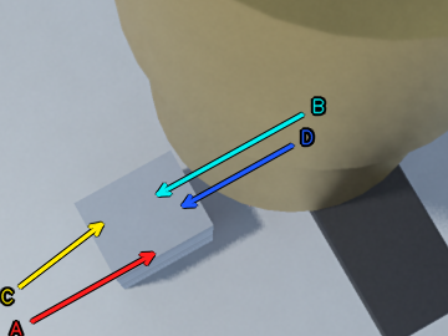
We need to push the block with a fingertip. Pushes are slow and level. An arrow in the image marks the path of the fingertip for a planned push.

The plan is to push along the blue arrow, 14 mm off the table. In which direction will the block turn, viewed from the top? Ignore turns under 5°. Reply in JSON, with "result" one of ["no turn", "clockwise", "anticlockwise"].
{"result": "no turn"}

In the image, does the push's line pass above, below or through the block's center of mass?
Through it

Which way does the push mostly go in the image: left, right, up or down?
left

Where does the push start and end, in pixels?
From (291, 145) to (183, 205)
